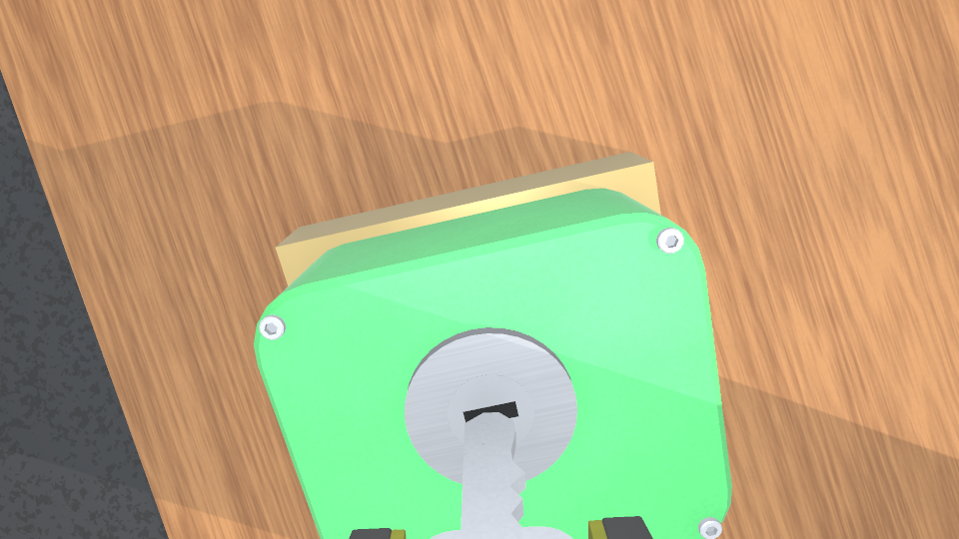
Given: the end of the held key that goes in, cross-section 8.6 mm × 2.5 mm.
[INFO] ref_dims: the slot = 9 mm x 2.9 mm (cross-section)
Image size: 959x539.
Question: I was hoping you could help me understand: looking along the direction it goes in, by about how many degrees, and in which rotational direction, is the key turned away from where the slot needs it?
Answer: 10° clockwise
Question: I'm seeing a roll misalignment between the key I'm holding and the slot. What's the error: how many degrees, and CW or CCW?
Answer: 10° CW
